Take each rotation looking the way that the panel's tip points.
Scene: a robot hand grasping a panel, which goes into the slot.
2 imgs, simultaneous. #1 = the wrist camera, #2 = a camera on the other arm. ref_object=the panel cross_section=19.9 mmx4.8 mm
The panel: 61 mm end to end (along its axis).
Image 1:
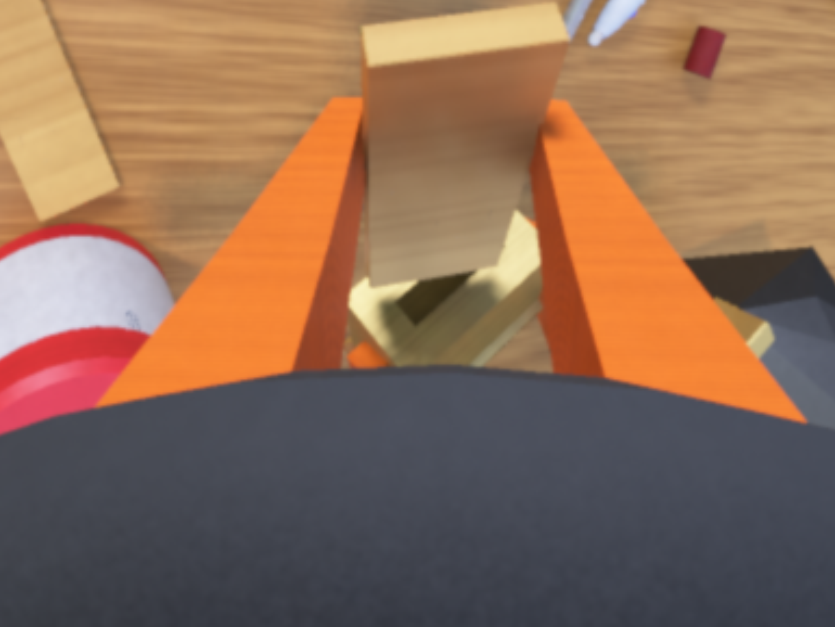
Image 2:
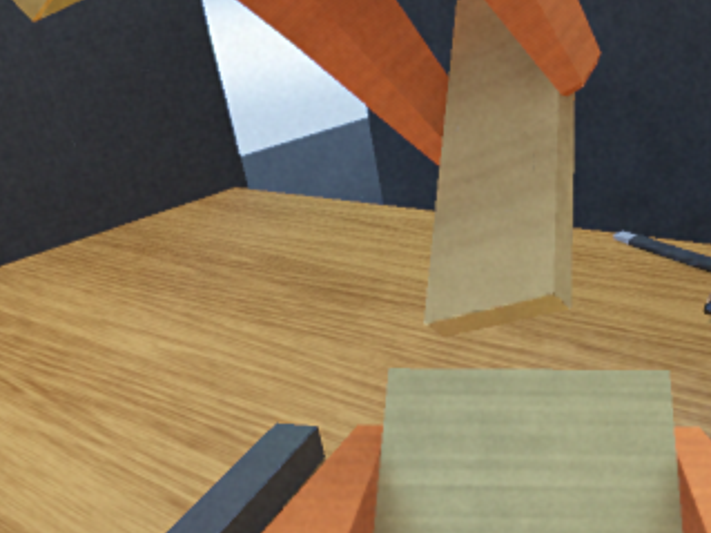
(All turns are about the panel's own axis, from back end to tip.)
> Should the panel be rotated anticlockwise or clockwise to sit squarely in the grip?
clockwise
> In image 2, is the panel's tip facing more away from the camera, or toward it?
toward
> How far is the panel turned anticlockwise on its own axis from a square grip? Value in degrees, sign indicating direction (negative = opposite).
12.3
